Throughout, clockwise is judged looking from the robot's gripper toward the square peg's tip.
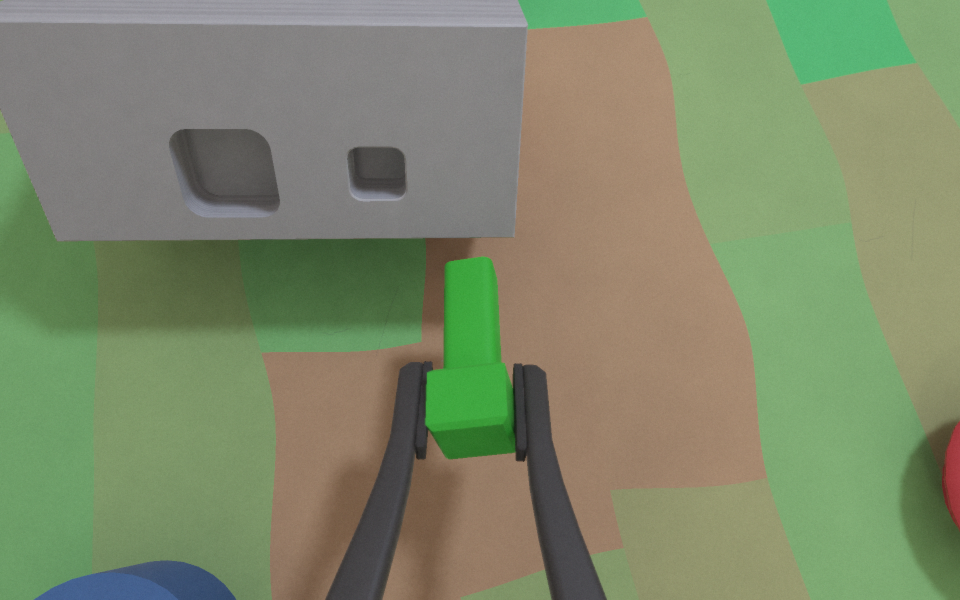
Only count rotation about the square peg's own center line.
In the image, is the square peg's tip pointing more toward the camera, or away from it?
away
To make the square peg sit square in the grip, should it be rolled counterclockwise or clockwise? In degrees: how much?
12° clockwise
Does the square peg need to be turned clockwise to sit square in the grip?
yes
